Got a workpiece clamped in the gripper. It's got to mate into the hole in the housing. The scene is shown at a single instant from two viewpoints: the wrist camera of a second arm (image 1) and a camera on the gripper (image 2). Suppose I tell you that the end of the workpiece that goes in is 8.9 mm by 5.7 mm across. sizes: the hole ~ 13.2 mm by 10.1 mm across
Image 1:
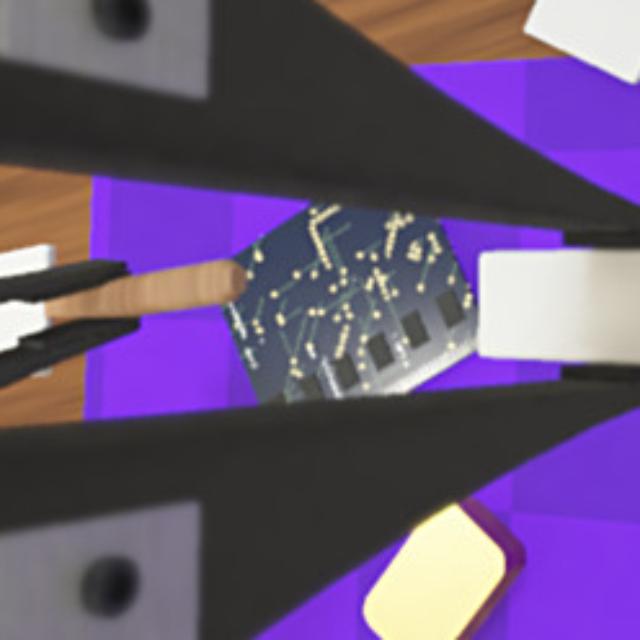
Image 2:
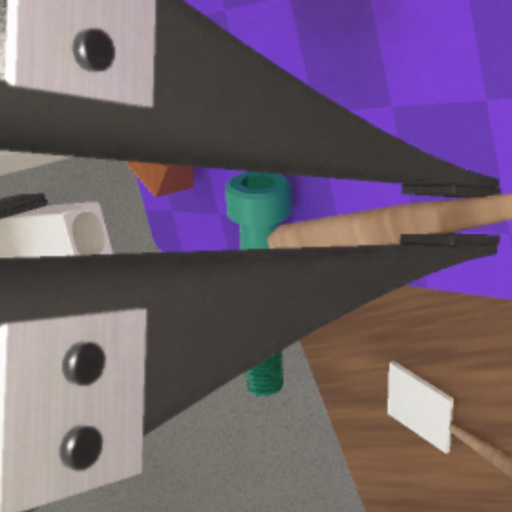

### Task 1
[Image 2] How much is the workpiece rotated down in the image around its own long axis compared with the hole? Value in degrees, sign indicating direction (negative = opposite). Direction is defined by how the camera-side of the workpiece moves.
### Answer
3

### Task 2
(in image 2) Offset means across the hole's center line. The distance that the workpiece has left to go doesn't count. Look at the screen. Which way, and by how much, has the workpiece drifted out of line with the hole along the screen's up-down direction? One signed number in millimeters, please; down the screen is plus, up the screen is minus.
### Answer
+5.1 mm

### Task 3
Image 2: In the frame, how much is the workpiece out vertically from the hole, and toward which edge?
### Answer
5.1 mm, toward the bottom edge

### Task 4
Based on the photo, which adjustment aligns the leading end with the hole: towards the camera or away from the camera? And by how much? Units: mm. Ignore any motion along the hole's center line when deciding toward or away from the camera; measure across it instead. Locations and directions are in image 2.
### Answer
3.1 mm away

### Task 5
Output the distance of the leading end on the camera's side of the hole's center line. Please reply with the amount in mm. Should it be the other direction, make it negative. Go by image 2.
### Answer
3.1

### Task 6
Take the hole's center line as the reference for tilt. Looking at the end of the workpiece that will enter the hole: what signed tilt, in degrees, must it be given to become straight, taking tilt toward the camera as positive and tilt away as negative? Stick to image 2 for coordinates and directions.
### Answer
2°

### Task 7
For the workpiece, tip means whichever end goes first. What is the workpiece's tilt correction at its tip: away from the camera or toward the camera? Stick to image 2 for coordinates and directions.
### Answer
The tip needs 2° toward the camera.

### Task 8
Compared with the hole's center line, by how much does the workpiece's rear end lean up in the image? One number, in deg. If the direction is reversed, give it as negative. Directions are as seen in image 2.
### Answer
5

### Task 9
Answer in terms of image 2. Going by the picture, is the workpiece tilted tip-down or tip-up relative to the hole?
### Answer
tip-down

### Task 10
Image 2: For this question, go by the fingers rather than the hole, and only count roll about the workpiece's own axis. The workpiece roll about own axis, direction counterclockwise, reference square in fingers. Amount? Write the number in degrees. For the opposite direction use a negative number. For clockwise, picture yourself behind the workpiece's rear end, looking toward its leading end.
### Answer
20
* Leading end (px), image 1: (238, 279)
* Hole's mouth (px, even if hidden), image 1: (508, 304)
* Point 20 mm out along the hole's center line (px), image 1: (425, 303)
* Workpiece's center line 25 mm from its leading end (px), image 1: (168, 290)
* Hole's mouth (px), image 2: (88, 234)
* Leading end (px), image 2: (273, 244)
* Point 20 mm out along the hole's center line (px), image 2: (138, 231)
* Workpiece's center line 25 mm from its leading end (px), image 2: (356, 231)
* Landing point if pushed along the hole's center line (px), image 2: (80, 253)
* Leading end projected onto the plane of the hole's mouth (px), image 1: (489, 278)

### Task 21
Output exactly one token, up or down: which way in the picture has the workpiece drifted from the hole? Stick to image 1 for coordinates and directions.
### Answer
up

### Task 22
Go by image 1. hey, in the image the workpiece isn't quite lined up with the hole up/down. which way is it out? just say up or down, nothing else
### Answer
up

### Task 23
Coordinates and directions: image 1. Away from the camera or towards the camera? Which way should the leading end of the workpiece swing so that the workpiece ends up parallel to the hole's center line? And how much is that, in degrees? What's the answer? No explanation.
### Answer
0°
